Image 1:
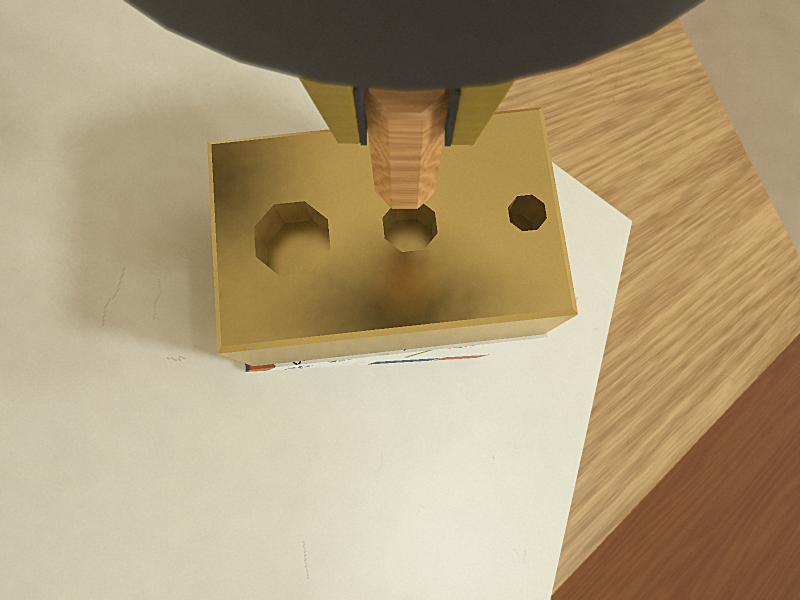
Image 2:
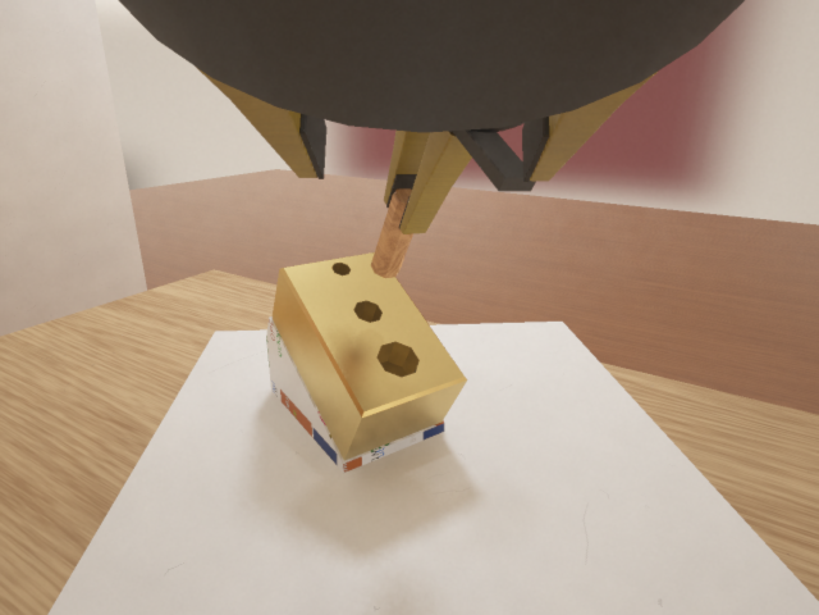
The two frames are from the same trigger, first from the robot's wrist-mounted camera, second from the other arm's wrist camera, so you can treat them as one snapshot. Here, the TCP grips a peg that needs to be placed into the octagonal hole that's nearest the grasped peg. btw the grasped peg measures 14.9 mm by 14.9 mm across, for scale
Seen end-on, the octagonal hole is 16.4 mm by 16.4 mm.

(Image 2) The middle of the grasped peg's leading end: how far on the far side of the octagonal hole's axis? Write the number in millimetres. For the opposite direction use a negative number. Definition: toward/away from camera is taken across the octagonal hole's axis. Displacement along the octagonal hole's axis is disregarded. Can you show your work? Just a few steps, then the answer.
Image 2: tip at (384, 269), octagonal hole at (368, 311)
Image 1: tip at (405, 182), octagonal hole at (409, 225)
Let g be the gap along the axis, d the offset away from image 2's camera, and s the offset to the right in image 2
s ≈ 1.1 mm
In image 2 it looks 24.2 mm out along the axis: 0.7 g + 0.71 d = 24.2
In image 1 it looks -1.7 mm across the axis (right is positive): 0.84 d - 0.54 s = -1.7
Solving: g = 35.9 mm, d = -1.3 mm
Final answer: -1.3
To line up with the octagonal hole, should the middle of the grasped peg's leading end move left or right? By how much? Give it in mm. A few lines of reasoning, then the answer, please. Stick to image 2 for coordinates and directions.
Tip at (384, 269), octagonal hole at (368, 311)
Gap along the axis ≈ 35.8 mm
Pushed straight in, it lands at (369, 313)
Its miss has a component of 2.0 px right
Scale that way ≈ 1.71 px/mm
Offset = 2.0 / 1.71 = 1.2 mm
Final answer: 1.2 mm left
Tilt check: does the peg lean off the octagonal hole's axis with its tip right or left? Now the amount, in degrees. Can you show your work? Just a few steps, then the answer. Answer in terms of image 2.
Tip at (384, 269)
20 mm back along its center line: (394, 241)
If it were straight, that would be at (394, 241)
The difference has a component of 0.0 px left
At about 1.96 px/mm, that's 0.0 / 1.96 = 0.0 mm
Its rear end leans asin(0.0 / 20) = 0° that way
Final answer: 0 degrees
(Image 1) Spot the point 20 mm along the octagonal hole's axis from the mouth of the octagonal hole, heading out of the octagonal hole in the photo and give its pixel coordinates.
(410, 203)
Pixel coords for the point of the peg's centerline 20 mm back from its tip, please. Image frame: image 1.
(405, 147)
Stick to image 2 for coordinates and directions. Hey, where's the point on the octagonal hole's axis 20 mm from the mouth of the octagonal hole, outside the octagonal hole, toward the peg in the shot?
(376, 287)
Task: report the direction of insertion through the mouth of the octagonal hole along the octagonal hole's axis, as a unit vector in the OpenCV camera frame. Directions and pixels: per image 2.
[-0.29, 0.67, 0.69]
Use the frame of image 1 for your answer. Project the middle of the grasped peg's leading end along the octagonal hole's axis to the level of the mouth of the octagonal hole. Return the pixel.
(404, 225)
